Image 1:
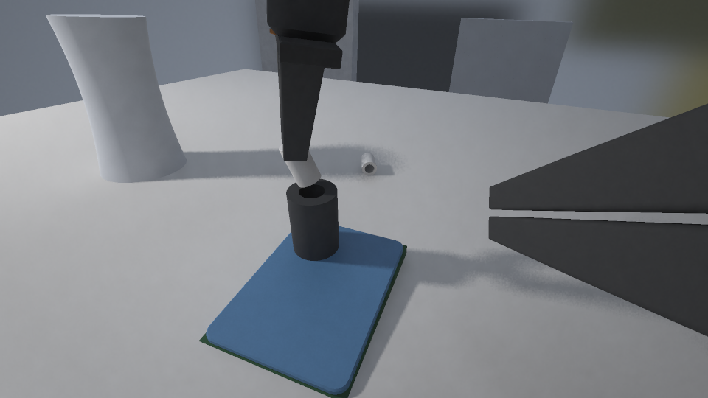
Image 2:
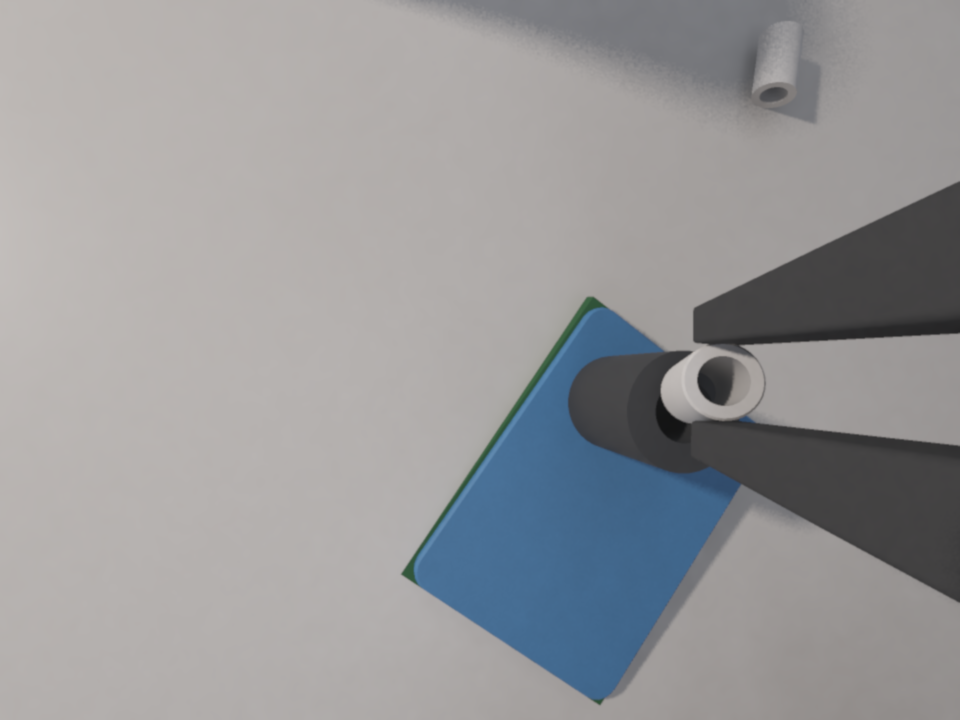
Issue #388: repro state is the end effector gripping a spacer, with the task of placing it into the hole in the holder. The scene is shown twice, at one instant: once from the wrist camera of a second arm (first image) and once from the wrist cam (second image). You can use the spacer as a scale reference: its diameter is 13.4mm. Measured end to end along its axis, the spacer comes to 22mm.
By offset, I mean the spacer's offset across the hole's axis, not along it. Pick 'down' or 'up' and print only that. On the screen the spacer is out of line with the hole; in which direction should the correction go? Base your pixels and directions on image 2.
down
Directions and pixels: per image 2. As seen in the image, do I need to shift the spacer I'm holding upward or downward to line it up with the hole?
downward
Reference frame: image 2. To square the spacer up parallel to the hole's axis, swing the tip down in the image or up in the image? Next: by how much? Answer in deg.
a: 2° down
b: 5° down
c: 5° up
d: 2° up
c
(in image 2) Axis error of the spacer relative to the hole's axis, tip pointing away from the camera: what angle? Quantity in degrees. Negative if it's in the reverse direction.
21
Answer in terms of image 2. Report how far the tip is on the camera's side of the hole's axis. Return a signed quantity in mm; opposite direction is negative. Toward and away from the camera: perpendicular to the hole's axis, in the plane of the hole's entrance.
0.7
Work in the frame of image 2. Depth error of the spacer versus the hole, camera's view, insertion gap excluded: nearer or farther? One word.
nearer
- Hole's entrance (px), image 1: [311, 191]
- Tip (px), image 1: [309, 180]
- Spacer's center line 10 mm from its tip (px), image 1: [301, 164]
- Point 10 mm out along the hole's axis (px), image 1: [310, 174]
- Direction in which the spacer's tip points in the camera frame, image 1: [0.36, 0.79, 0.49]
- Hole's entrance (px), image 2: [684, 411]
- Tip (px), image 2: [694, 391]
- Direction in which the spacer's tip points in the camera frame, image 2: [0.18, 0.14, 0.97]
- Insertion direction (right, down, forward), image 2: [-0.17, 0.03, 0.99]
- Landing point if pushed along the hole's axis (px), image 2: [683, 391]
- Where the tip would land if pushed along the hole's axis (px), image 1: [310, 186]
